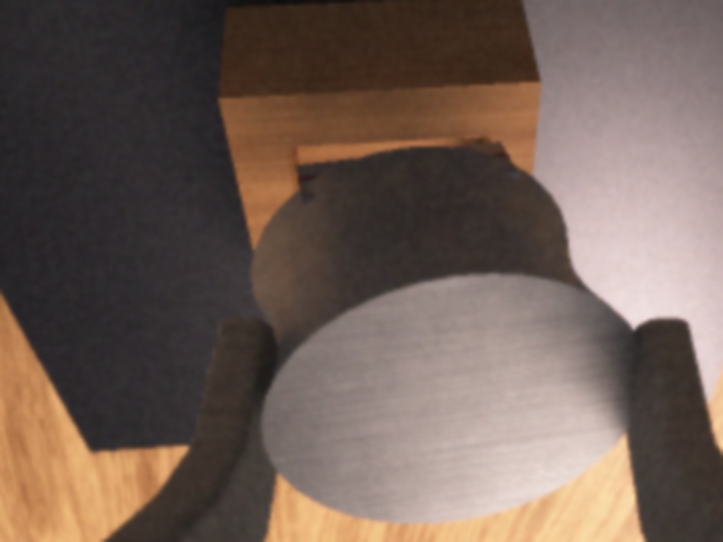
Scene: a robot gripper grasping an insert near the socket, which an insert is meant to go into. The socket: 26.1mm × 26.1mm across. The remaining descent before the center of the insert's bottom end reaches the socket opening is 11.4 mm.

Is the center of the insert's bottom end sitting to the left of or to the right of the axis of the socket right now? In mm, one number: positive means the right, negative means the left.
1

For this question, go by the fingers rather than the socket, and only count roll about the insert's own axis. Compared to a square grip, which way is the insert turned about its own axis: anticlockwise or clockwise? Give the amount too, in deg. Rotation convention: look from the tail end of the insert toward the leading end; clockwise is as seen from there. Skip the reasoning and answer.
2 deg anticlockwise

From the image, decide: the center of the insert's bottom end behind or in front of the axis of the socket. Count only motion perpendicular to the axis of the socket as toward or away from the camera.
In front

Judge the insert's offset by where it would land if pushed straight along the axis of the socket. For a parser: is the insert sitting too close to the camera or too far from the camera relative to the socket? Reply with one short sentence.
It is too close to the camera.

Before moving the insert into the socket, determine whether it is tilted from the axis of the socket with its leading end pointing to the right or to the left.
Left

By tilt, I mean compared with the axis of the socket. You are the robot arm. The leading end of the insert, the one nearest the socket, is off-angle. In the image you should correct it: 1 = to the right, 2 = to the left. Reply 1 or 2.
1

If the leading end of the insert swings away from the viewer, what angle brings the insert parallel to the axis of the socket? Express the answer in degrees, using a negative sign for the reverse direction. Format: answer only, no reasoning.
-15

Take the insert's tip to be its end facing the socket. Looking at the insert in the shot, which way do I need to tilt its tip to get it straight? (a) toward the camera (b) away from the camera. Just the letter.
a

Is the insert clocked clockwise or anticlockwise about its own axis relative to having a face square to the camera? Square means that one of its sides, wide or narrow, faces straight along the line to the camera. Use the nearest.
Clockwise

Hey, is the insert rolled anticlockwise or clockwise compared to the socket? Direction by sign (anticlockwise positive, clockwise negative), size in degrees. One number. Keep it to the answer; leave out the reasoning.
0

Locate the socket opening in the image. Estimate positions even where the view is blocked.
(393, 218)

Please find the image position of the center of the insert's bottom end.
(404, 239)

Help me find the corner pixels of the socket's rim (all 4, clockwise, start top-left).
(291, 151), (484, 140), (479, 274), (314, 285)

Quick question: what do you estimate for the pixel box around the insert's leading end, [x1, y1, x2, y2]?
[300, 142, 494, 328]

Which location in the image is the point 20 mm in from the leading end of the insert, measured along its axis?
(431, 321)

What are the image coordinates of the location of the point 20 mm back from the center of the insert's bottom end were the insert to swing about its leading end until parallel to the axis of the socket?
(414, 355)

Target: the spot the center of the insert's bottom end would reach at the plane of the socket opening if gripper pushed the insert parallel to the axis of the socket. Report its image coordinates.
(399, 182)
